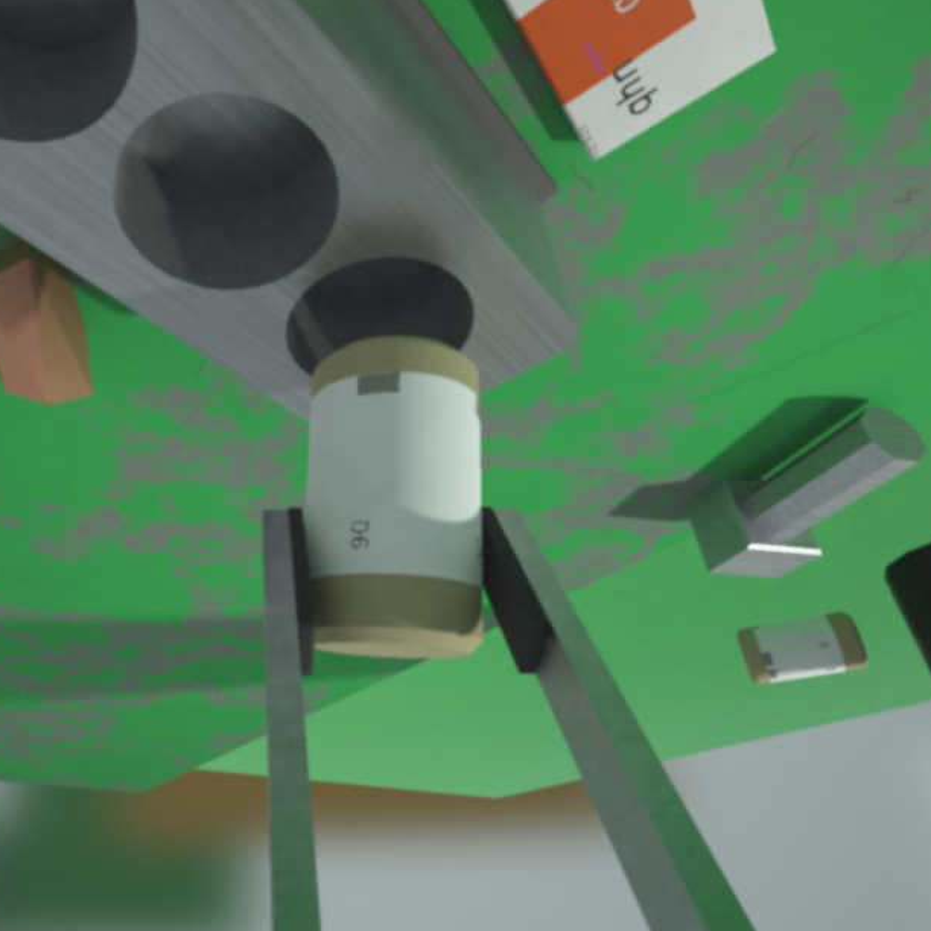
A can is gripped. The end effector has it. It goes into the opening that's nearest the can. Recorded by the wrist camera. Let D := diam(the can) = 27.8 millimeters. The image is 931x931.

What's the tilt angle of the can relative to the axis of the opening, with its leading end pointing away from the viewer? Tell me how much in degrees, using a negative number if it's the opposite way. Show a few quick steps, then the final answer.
If it were straight, the can would be seen about 50° from end-on
It's seen about 64° from end-on
Its rear end leans 64 - 50 = 14° away from the viewer, so its leading end points toward the viewer
Final answer: -14
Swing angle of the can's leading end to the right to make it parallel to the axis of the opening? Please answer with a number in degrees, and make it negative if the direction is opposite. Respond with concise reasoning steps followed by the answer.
Leading end at (394, 369)
30 mm back along its center line: (391, 539)
If it were straight, that would be at (414, 521)
The difference has a component of 25.7 px to the left
At about 6.51 px/mm, that's 25.7 / 6.51 = 3.9 mm
Its rear end leans asin(3.9 / 30) = 7° that way, so its leading end points to the right
Final answer: -7
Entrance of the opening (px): (378, 331)
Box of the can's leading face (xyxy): [325, 335, 465, 398]
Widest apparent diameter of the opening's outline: 190 px
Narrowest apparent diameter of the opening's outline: 131 px
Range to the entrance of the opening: 13.7 cm
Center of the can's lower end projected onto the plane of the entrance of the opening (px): (388, 331)
